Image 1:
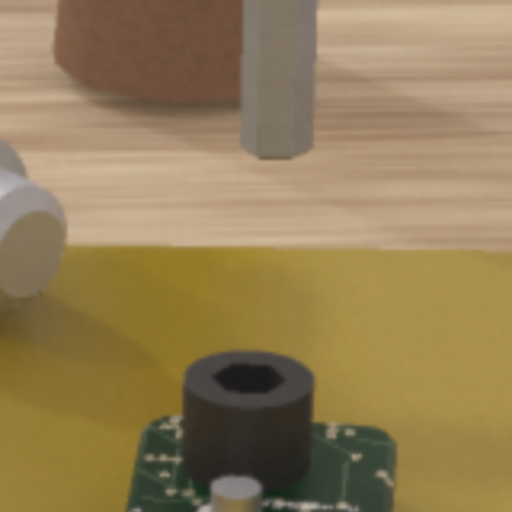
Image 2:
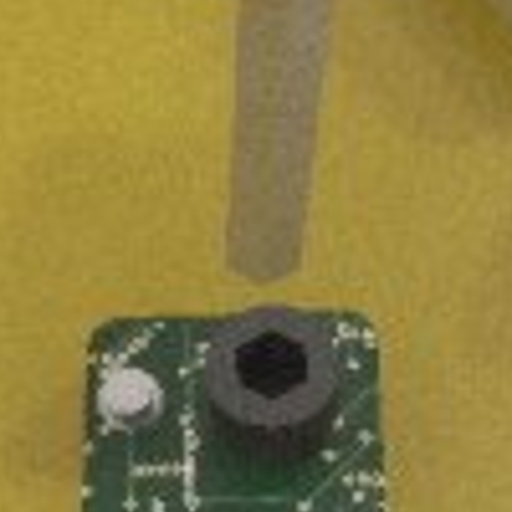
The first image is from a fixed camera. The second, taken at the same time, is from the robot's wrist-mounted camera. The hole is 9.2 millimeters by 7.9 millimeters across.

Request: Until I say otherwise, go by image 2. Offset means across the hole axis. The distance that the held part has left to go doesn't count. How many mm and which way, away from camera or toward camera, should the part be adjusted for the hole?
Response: 2.0 mm away from the camera.
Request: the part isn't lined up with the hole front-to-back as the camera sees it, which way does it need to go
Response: back, away from the camera
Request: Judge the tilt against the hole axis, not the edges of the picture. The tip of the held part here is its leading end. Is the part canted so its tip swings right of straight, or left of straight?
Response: Left
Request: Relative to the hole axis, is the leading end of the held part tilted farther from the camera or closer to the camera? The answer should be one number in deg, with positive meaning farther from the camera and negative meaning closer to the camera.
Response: -1
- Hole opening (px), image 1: (249, 378)
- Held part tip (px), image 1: (276, 151)
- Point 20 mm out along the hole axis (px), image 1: (256, 219)
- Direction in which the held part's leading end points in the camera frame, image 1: [0.02, 0.85, 0.53]
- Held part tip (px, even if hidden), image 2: (262, 253)
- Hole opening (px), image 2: (271, 364)
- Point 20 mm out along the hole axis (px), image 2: (265, 277)
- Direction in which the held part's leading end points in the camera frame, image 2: [-0.08, 0.48, 0.88]
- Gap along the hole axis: 28.3 mm
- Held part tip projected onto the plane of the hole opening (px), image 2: (271, 380)
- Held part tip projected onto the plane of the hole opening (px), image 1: (265, 379)
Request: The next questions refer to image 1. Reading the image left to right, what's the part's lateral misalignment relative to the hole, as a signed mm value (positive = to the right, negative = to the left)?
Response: +2.0 mm
